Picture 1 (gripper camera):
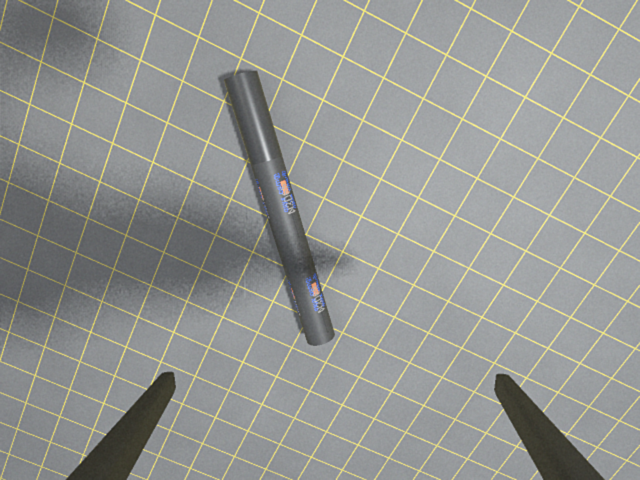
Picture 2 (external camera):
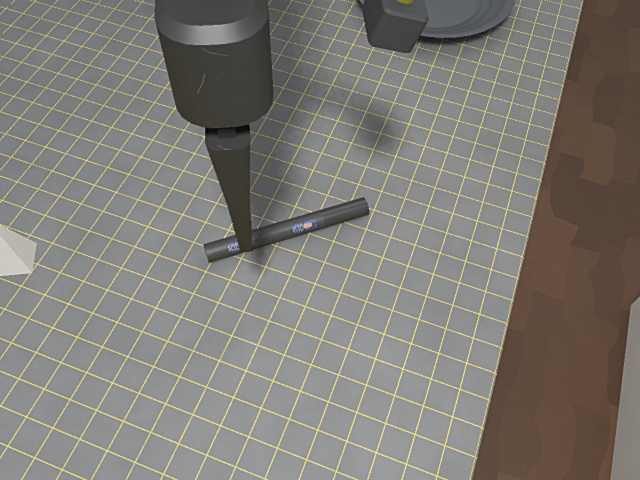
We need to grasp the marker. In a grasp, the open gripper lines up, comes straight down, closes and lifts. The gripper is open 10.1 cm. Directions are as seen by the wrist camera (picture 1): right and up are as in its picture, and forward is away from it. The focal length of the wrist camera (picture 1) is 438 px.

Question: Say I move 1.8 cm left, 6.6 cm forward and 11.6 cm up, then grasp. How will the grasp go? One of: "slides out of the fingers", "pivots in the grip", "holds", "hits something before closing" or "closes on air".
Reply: holds
